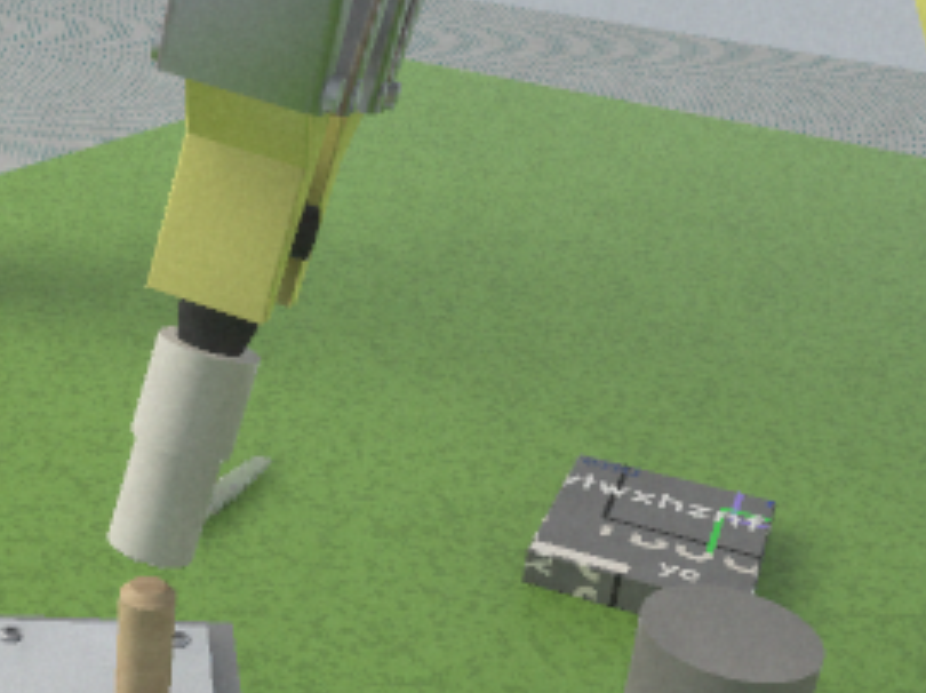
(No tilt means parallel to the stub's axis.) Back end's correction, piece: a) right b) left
b
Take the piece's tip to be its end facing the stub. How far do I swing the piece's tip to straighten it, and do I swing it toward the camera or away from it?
9°, away from the camera
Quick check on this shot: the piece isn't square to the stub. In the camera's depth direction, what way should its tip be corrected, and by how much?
Away from the camera, 9°
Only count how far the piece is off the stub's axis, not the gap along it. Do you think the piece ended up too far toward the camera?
No
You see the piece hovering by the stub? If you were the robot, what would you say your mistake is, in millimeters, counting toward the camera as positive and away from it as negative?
-2.3 mm
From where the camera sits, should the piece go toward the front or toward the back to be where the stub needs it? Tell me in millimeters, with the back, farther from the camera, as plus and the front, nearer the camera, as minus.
-2.3 mm
